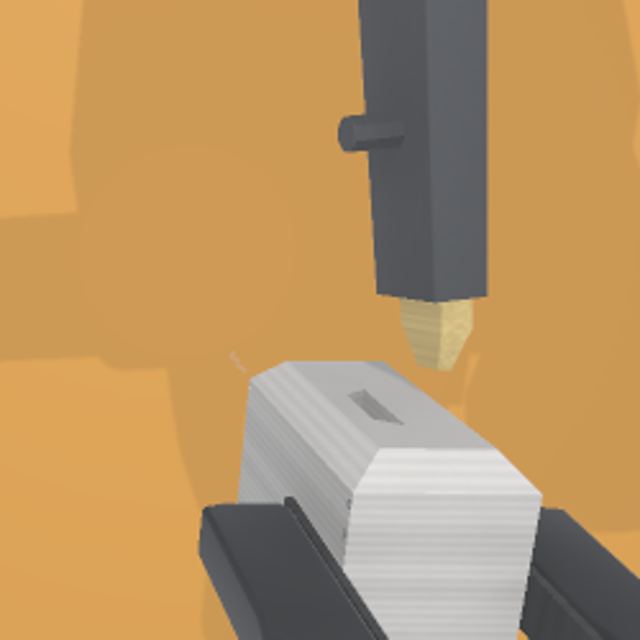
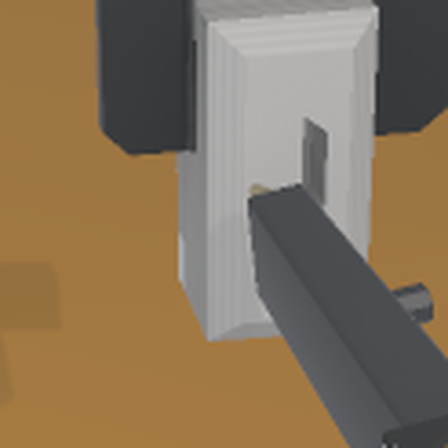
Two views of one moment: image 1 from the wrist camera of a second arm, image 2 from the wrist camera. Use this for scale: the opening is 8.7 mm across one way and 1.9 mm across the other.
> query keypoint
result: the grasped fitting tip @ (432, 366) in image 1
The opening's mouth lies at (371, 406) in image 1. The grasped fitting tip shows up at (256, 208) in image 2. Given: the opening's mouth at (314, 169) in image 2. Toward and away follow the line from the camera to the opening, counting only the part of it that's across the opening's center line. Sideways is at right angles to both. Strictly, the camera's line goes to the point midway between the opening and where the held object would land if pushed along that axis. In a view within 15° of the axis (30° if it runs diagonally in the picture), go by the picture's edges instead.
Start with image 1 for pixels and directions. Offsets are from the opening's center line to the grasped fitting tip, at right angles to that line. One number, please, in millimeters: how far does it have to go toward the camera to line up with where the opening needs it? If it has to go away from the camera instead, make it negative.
+3.6 mm
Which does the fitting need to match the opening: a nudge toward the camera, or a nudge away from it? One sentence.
It needs a nudge toward the camera.
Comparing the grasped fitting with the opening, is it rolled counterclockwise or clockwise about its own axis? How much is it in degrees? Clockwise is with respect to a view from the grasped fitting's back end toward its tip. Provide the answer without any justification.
9° counterclockwise
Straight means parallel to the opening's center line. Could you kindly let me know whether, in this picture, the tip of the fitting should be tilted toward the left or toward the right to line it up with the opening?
The tip should be tilted toward the left.
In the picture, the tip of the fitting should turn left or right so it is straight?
left
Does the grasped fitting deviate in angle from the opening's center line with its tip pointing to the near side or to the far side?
near side
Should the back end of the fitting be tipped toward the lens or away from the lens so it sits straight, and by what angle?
Toward the lens, 5°
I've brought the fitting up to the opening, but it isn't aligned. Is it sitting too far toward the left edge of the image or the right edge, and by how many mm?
The right edge, 3.9 mm
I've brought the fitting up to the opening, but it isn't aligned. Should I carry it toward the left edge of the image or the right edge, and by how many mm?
The left edge, 3.9 mm
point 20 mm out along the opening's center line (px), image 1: (406, 141)
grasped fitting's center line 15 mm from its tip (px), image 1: (425, 170)
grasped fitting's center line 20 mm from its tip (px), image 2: (347, 337)
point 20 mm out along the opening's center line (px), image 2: (381, 259)
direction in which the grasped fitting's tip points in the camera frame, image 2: [-0.12, -0.54, 0.83]
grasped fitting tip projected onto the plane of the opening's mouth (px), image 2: (250, 197)
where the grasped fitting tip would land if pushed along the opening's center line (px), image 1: (427, 399)
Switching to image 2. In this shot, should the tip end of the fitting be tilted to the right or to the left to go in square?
It should be tilted to the right.
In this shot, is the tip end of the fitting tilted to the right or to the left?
It's tilted to the left.
